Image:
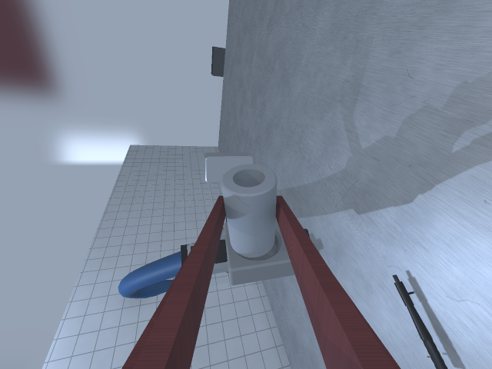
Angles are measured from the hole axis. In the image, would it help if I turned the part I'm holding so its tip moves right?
No
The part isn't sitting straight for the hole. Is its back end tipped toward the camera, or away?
Toward
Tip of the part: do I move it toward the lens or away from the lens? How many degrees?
Toward the lens, 4°
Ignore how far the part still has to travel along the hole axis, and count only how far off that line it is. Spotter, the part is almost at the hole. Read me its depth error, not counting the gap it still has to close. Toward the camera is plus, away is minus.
+2.1 mm
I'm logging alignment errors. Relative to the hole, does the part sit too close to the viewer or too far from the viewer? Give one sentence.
It sits too close to the viewer.
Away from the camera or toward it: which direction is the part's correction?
Away from the camera.
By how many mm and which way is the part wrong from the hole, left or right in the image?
2.8 mm left
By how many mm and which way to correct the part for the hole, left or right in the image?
2.8 mm right
